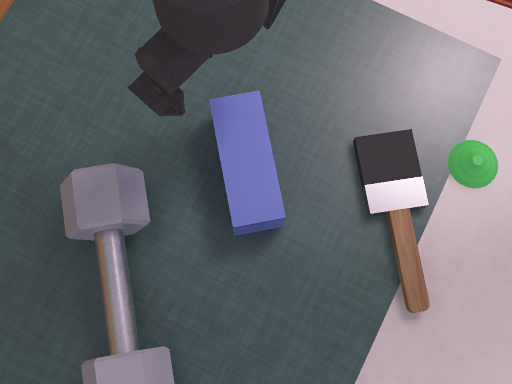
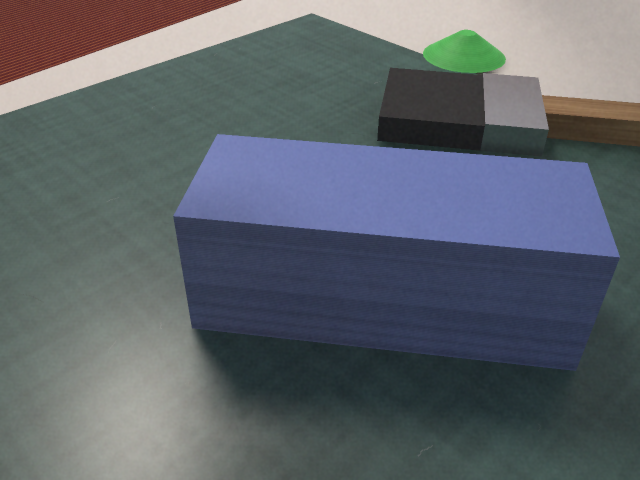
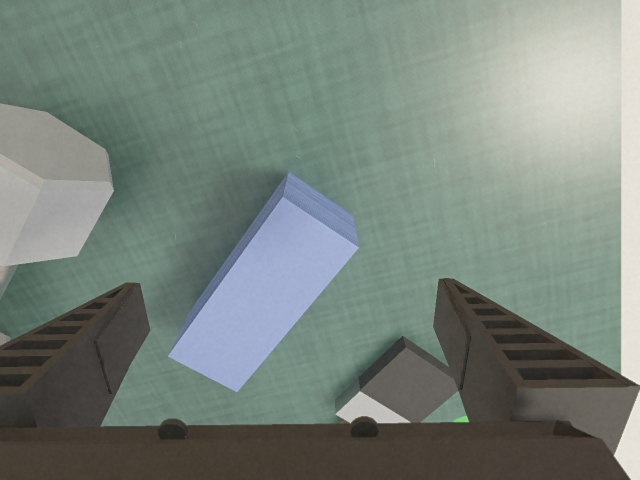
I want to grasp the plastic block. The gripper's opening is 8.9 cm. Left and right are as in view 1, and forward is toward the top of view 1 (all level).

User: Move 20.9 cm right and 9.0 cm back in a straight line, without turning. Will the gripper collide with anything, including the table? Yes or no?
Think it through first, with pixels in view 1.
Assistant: Path of the gripper's tip: (218, 62) to (509, 180)
Height above the table: 11.8 cm to 11.8 cm
Nothing is in the way.
Answer: No
